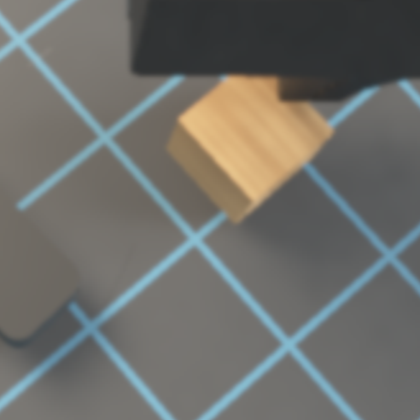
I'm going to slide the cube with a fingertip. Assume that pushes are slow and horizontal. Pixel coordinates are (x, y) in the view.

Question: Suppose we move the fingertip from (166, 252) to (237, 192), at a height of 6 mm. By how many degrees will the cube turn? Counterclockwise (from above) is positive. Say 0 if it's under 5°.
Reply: 34
